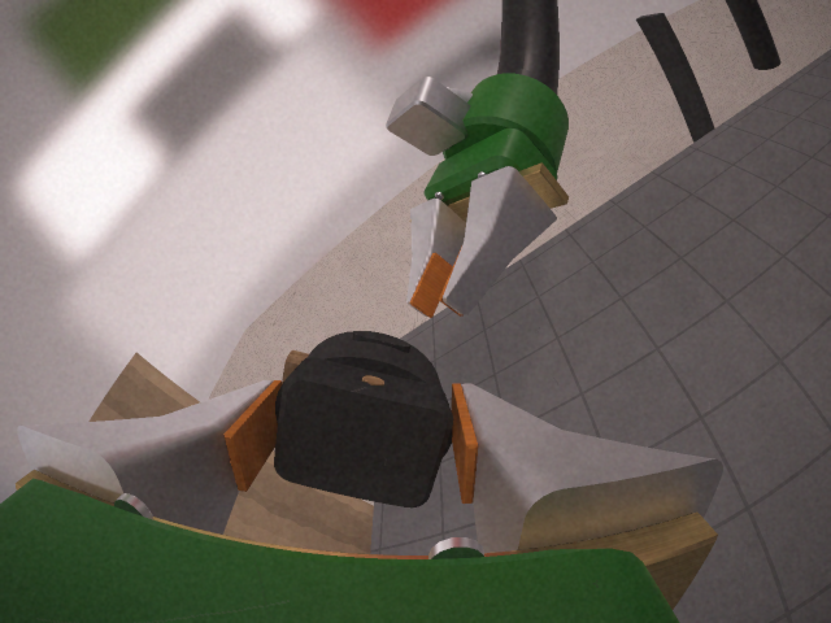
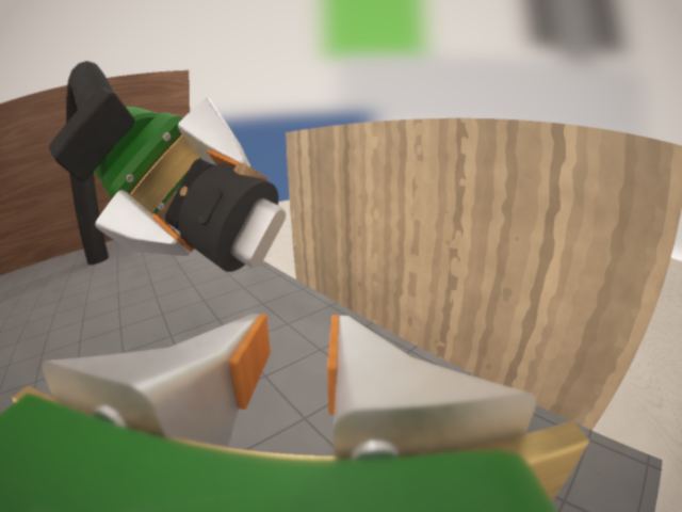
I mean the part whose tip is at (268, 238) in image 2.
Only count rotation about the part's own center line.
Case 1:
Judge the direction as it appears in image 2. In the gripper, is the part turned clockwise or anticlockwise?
anticlockwise
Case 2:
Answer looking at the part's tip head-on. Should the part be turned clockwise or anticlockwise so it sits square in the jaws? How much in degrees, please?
clockwise, 13.9 degrees
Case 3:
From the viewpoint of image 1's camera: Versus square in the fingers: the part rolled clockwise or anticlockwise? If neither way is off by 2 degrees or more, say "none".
clockwise
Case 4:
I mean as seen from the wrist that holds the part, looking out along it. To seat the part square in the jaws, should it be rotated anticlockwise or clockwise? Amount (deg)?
anticlockwise, 13.9 degrees
